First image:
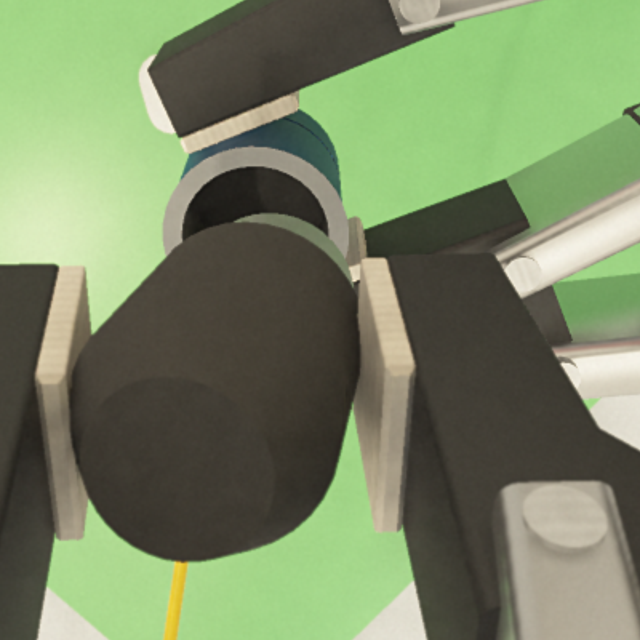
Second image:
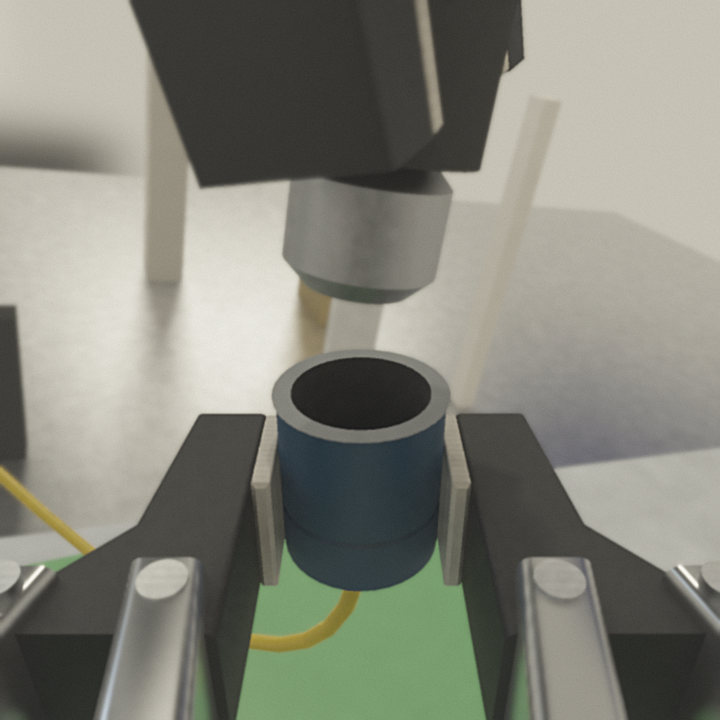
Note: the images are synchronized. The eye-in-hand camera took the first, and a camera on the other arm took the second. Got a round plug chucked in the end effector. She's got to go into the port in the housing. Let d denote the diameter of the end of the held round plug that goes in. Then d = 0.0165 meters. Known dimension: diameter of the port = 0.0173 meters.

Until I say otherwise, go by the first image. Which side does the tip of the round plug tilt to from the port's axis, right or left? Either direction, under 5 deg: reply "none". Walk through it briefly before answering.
Tip at (277, 284)
30 mm back along its center line: (210, 406)
If it were straight, that would be at (266, 448)
The difference has a component of 59.2 px left
At about 13.12 px/mm, that's 59.2 / 13.12 = 4.5 mm
Its rear end leans asin(4.5 / 30) = 9° that way, so its tip points right
So: right
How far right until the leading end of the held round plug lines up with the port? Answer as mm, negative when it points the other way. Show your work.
Tip at (277, 284), port at (255, 236)
Gap along the axis ≈ 14.9 mm
Pushed straight in, it lands at (280, 231)
Its miss has a component of 24.9 px right
Scale that way ≈ 8.57 px/mm
Offset = 24.9 / 8.57 = 2.9 mm
So: -2.9
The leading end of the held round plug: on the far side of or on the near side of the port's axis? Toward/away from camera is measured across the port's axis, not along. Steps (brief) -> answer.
The first image: tip at (277, 284), port at (255, 236)
The second image: tip at (355, 285), port at (361, 390)
Let g be the gap along the axis, d the offset away from the first image's camera, and s the offset to the right in the first image
s ≈ 2.9 mm
In the first image it looks 4.7 mm out along the axis: 0.38 g + 0.93 d - 0.03 s = 4.7
In the second image it looks 11.2 mm out along the axis: 0.86 g + 0.24 d - 0.46 s = 11.2
Solving: g = 14.8 mm, d = -0.9 mm
So: near side
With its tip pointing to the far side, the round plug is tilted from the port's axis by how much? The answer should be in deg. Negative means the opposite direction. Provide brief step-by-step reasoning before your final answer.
Tip at (277, 284)
30 mm back along its center line: (210, 406)
If it were straight, that would be at (266, 448)
The difference has a component of 32.4 px to the near side
At about 11.42 px/mm, that's 32.4 / 11.42 = 2.8 mm
Its rear end leans asin(2.8 / 30) = 5° that way, so its tip points to the far side
So: 5
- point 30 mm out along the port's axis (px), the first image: (239, 360)
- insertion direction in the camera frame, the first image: [0.07, -0.32, 0.95]
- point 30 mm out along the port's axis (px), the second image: (361, 134)
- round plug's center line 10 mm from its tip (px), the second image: (370, 192)
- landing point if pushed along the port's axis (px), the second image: (356, 403)
